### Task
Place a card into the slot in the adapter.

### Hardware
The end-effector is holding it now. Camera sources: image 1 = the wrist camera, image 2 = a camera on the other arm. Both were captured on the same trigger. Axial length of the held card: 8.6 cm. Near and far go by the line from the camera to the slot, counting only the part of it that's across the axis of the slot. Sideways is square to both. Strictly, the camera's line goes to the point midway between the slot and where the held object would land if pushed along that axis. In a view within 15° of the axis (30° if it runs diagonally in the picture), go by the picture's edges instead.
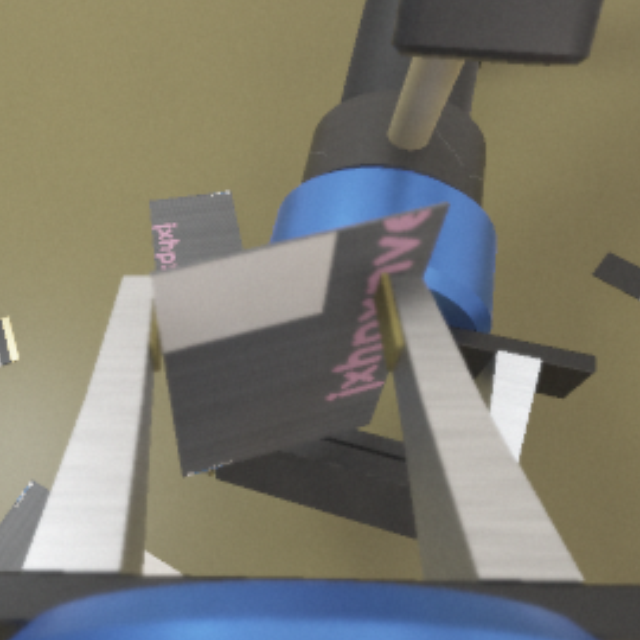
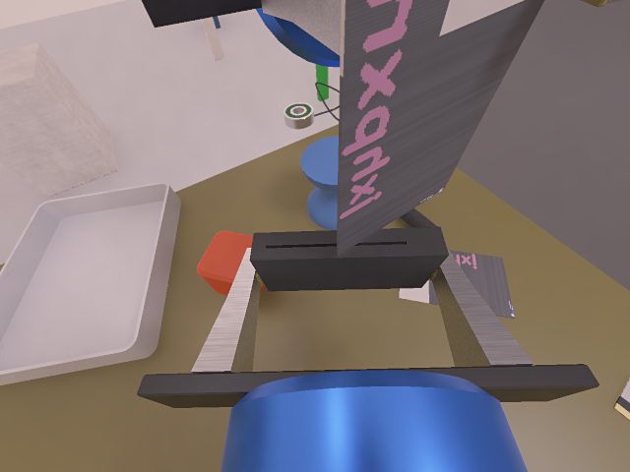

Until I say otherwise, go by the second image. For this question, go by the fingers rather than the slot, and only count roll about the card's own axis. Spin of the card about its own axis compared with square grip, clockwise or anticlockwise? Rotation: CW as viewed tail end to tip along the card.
anticlockwise
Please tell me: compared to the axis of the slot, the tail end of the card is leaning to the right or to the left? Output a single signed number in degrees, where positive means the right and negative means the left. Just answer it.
0
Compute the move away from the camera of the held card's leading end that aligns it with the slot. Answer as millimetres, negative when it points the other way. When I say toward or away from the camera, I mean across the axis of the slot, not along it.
-14
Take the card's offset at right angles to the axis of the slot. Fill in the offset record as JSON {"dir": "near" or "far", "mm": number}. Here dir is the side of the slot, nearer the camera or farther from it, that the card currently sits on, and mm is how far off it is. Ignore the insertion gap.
{"dir": "far", "mm": 14}
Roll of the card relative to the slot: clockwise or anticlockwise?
anticlockwise
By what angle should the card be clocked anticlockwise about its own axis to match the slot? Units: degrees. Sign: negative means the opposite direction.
-33
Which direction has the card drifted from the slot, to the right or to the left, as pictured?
It has drifted to the right.
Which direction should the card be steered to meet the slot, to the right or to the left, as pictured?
It should be steered to the left.
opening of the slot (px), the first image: (365, 449)
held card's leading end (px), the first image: (277, 449)
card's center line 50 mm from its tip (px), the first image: (289, 351)
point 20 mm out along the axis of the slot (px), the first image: (377, 415)
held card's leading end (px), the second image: (393, 220)
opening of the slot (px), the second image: (335, 244)
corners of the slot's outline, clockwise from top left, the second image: (268, 245), (403, 241), (404, 244), (268, 248)
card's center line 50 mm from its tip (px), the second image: (436, 92)
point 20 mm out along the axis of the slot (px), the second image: (335, 214)
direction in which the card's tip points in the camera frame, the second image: [0.06, 0.52, 0.85]
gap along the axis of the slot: 3 mm
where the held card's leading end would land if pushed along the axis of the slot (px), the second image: (391, 224)
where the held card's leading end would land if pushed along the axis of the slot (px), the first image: (276, 454)
